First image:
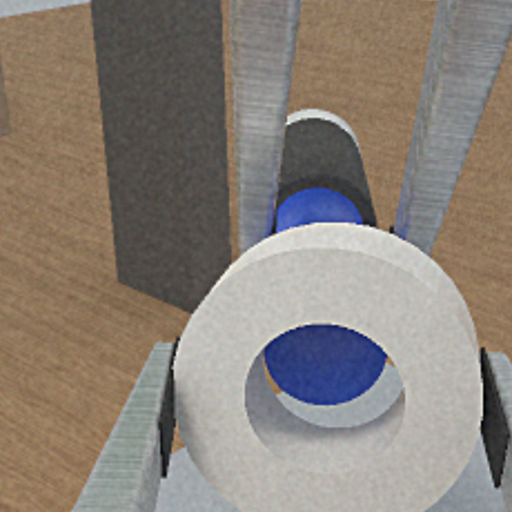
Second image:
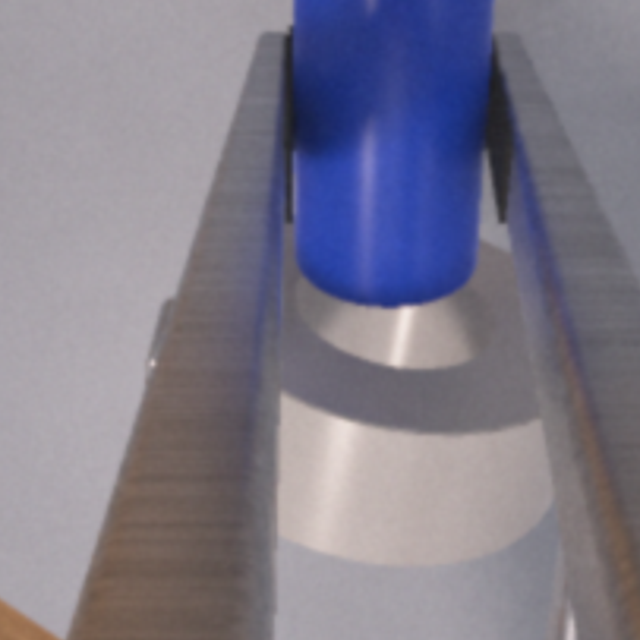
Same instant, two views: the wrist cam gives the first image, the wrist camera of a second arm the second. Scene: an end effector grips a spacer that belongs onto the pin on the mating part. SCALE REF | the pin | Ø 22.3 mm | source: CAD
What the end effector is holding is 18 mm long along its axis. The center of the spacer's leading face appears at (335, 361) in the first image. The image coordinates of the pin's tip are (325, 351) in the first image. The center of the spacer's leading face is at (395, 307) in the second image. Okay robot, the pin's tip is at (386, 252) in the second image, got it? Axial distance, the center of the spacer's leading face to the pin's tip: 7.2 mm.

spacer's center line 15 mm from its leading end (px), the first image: (326, 392)
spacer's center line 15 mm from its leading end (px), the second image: (375, 407)

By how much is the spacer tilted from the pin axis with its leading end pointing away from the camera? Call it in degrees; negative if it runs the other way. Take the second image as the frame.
6
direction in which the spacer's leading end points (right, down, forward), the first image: [0.15, -0.33, 0.93]
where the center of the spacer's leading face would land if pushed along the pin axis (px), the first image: (333, 343)

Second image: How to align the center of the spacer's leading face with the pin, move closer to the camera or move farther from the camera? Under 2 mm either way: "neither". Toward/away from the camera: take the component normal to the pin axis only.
neither

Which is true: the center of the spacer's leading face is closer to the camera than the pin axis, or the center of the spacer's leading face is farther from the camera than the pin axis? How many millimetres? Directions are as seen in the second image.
closer, 1.6 mm
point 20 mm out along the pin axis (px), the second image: (382, 379)
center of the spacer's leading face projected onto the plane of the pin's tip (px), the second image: (396, 260)

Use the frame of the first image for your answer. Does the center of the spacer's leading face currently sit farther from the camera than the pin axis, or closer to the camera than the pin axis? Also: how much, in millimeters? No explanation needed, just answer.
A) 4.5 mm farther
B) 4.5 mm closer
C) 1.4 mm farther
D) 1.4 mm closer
D

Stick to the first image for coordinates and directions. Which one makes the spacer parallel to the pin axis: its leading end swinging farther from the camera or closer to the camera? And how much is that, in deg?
closer, 7°

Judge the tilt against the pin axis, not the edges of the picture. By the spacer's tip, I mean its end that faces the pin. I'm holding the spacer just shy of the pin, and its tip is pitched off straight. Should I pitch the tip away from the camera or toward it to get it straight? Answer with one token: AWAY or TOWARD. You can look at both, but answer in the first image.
TOWARD
